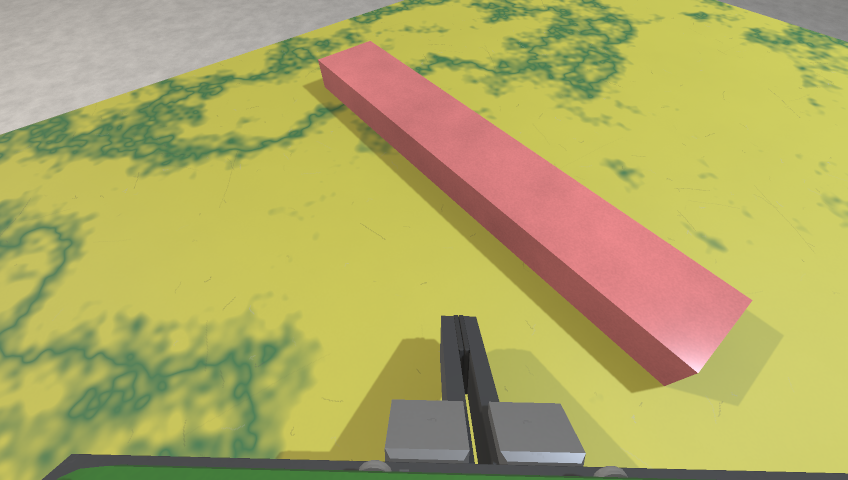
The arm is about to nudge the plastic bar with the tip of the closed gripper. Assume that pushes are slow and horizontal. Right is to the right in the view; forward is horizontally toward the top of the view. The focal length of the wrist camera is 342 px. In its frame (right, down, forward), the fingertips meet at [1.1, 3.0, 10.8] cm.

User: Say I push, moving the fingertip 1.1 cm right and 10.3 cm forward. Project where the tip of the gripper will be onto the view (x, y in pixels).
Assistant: [468, 129]

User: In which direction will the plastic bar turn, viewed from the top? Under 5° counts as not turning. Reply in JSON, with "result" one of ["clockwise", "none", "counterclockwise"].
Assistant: {"result": "none"}

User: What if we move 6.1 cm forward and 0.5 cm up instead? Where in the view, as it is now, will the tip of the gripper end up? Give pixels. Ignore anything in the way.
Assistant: [450, 182]
